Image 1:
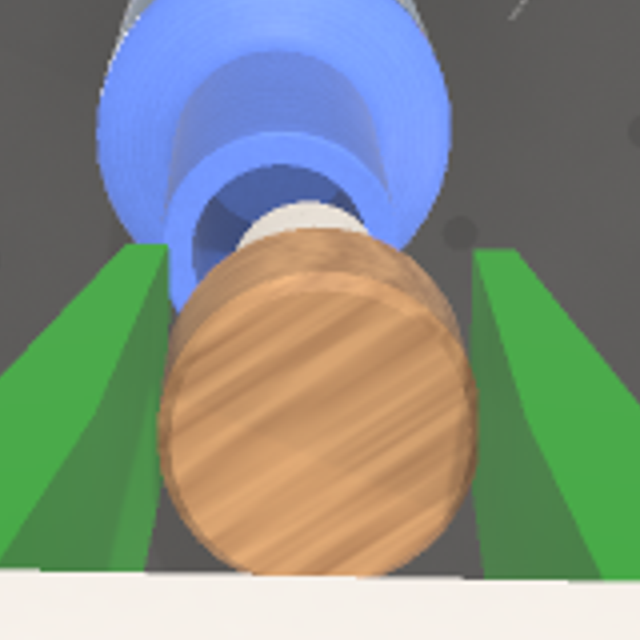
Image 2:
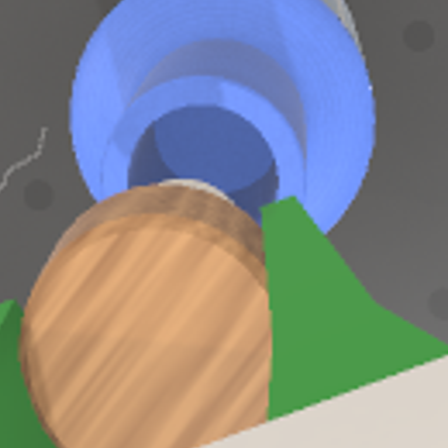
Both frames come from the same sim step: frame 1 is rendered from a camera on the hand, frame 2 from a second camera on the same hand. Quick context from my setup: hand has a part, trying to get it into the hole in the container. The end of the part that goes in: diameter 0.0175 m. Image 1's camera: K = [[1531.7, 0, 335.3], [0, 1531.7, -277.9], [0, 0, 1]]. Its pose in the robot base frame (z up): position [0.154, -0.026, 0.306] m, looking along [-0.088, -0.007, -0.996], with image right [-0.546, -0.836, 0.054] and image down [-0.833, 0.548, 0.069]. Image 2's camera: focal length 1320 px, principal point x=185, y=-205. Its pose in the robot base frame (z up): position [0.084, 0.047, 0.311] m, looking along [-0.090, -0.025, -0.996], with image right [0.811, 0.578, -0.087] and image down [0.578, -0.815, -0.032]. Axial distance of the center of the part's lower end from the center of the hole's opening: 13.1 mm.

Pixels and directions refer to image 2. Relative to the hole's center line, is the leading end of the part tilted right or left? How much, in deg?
Left, 1 degree
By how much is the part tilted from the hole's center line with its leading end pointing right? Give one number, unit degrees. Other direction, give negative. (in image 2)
-1
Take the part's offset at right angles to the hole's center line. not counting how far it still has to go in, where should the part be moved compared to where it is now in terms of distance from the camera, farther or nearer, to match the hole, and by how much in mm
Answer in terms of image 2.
nearer, 3.7 mm
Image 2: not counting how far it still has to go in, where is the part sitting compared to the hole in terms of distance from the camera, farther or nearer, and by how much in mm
farther, 3.7 mm
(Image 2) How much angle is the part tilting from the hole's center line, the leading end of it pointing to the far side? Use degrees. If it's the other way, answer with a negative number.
-1
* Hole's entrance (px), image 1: x=279, y=250
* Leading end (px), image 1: x=306, y=277
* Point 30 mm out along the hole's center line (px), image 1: x=286, y=399
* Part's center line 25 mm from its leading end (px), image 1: x=318, y=407
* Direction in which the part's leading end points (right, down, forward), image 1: [-0.06, -0.04, 1.00]
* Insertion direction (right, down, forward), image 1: [-0.05, -0.07, 1.00]
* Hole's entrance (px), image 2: x=202, y=180
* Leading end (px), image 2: x=184, y=244
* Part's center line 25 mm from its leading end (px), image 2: x=161, y=337
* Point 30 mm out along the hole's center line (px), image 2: x=179, y=261
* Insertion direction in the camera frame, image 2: [0.09, 0.03, 1.00]
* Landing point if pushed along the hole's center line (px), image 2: x=193, y=210
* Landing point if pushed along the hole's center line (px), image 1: x=302, y=222
